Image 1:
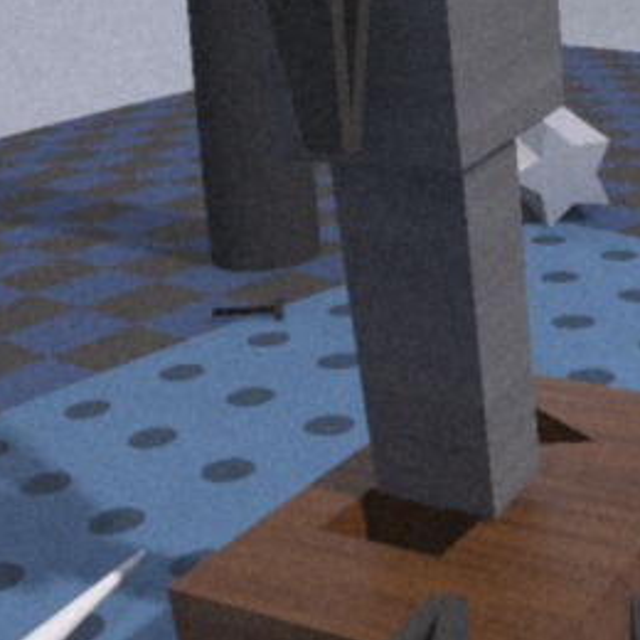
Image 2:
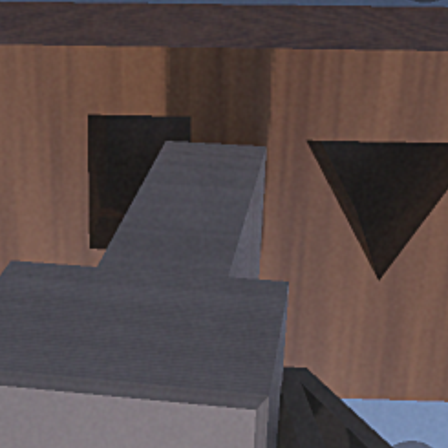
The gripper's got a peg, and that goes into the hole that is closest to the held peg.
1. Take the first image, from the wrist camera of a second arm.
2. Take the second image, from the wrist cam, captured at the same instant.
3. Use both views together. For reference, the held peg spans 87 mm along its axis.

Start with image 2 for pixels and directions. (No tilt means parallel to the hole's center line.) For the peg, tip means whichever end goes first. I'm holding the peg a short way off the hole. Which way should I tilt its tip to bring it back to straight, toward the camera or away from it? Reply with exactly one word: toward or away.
away

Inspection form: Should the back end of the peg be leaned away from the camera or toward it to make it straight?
The back end should be leaned 1.5° toward the camera.

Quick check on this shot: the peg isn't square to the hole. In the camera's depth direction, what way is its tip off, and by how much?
Toward the camera, 1.5°

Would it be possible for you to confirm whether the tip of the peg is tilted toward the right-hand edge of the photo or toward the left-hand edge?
It is tilted toward the right-hand edge.

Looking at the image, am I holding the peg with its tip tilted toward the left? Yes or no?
No

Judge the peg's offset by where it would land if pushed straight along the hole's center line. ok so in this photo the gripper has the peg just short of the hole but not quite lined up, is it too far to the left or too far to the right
too far to the right

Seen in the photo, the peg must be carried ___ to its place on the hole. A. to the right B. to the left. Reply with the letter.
B

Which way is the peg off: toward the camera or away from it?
Away from the camera, 2 mm.

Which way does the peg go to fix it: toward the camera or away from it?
Toward the camera, 2 mm.

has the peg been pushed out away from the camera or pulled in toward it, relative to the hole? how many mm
pushed out away from the camera, 2 mm
